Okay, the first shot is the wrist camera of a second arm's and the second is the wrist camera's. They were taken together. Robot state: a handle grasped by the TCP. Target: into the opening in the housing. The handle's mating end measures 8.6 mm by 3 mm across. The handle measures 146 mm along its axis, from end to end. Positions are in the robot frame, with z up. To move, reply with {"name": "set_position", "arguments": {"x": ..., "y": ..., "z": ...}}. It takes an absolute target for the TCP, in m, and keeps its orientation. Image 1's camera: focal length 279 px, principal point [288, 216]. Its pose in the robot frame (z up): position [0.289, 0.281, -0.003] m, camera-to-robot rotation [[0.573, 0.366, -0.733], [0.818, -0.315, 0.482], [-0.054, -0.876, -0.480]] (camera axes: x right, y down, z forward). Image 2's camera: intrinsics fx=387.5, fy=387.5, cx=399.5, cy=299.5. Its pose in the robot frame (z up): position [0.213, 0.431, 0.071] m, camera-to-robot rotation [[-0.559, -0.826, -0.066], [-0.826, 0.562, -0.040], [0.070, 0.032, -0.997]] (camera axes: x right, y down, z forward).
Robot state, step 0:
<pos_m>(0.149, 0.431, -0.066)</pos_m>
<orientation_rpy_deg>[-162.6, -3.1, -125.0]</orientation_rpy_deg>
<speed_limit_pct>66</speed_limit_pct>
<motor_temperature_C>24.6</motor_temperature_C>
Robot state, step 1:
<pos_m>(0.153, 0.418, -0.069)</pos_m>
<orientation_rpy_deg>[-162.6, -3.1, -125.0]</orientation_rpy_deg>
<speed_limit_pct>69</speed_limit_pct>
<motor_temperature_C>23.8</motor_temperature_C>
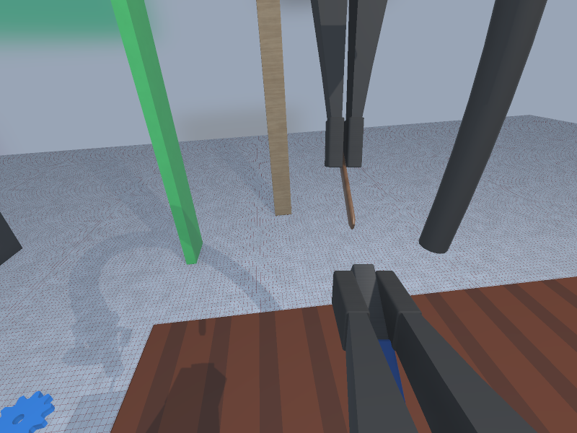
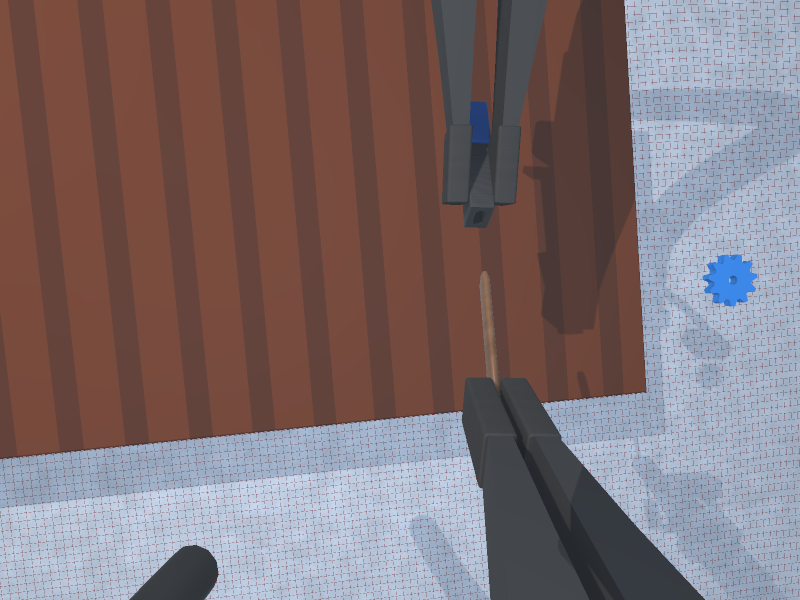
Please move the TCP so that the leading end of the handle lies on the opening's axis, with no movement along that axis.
{"name": "set_position", "arguments": {"x": 0.153, "y": 0.418, "z": -0.069}}

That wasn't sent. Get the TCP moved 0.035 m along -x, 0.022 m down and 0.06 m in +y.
{"name": "set_position", "arguments": {"x": 0.118, "y": 0.478, "z": -0.091}}
